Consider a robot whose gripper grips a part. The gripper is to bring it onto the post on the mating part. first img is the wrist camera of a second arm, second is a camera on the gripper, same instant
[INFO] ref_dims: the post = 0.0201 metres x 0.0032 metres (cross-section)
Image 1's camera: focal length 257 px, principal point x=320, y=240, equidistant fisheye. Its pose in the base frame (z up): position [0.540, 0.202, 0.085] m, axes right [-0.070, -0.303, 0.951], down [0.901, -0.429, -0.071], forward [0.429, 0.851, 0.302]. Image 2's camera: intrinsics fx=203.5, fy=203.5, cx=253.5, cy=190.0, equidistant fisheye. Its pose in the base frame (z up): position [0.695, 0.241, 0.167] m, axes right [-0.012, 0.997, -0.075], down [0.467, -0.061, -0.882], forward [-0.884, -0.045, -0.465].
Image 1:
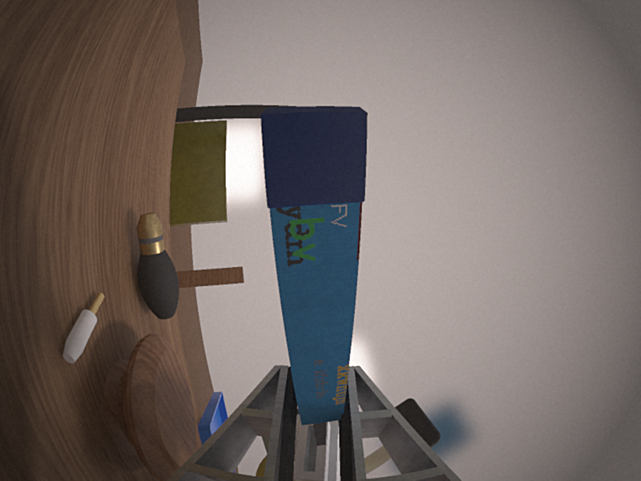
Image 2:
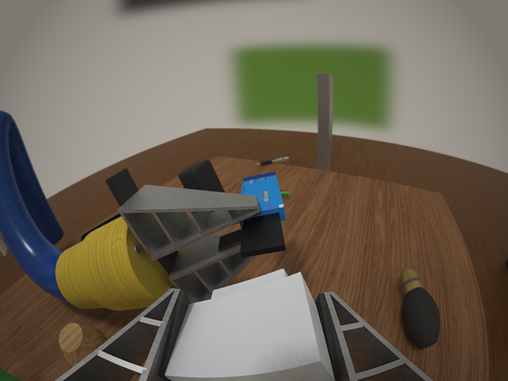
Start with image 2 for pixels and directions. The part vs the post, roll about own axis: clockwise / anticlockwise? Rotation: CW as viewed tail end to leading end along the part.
Anticlockwise

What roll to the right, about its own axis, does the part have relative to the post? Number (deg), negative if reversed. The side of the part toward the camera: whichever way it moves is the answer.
-13

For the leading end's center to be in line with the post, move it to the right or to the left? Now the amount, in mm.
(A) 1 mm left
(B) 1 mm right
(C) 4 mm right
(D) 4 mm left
C

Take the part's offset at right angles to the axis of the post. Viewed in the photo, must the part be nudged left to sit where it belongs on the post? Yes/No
No

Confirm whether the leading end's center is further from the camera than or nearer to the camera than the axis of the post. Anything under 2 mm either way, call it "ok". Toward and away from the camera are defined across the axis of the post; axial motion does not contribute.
Further

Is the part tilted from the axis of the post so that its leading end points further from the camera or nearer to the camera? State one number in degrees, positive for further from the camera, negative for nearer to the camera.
6

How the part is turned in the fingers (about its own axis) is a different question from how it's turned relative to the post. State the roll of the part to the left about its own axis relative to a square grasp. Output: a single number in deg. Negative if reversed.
26

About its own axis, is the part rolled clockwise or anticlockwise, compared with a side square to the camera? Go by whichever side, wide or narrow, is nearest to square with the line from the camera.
Anticlockwise
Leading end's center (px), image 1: x=311, y=447
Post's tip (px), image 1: x=317, y=420
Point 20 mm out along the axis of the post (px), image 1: x=318, y=437
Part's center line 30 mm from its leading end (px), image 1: x=320, y=462
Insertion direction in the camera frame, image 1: [-0.01, -0.89, -0.45]
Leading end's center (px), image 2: x=253, y=291
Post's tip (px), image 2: x=262, y=251
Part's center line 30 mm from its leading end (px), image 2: x=249, y=360
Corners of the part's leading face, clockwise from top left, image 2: x=212, y=290, x=283, y=267, x=295, y=289, x=228, y=309
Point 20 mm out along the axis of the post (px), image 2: x=263, y=285
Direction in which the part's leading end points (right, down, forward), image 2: [0.04, -0.29, 0.96]
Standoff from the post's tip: 19 mm
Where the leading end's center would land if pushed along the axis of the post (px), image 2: x=254, y=259
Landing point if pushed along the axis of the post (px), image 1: x=309, y=433
